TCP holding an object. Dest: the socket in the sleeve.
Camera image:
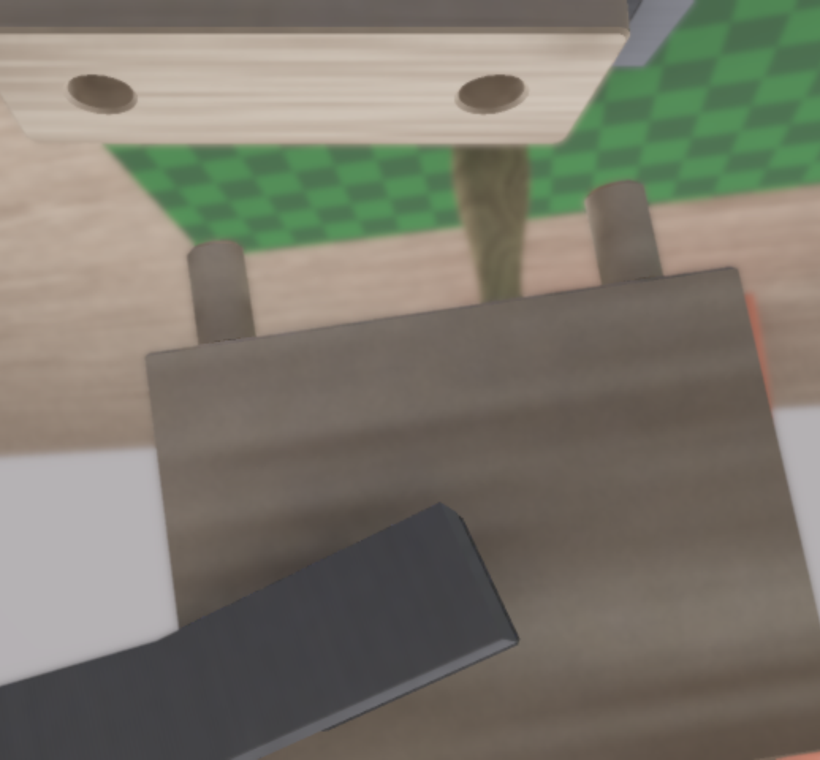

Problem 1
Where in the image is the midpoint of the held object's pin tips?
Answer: [413, 217]

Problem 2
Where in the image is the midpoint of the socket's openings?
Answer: [296, 95]

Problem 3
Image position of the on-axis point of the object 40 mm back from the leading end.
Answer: [488, 643]

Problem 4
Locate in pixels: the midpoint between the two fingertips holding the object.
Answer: [520, 590]

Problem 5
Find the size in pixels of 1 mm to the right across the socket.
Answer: 10.1

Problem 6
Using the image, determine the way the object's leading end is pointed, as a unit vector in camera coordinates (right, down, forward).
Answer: [-0.15, -0.98, 0.14]

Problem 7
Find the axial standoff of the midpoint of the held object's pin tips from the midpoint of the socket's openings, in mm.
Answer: 12.9 mm

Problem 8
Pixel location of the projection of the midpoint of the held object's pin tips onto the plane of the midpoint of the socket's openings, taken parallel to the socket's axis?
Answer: [410, 96]

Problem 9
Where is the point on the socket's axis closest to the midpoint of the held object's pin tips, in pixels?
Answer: [296, 217]

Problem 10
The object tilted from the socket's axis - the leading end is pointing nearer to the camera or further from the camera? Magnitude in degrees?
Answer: nearer, 5°

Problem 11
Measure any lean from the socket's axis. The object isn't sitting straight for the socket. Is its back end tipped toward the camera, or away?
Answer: Away

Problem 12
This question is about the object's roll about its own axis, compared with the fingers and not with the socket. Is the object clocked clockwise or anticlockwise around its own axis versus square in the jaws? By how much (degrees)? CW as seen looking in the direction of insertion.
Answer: clockwise, 25°

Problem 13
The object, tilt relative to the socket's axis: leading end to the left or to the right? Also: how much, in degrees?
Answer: left, 8°

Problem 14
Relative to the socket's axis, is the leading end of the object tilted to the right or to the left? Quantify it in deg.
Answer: left, 8°

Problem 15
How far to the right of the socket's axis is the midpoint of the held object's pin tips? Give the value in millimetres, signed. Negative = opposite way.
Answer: 11.3

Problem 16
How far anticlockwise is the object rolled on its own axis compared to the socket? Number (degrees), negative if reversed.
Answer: 1

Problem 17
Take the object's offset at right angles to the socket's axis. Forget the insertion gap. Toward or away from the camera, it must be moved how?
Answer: Toward the camera

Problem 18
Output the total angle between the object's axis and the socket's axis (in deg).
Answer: 9°
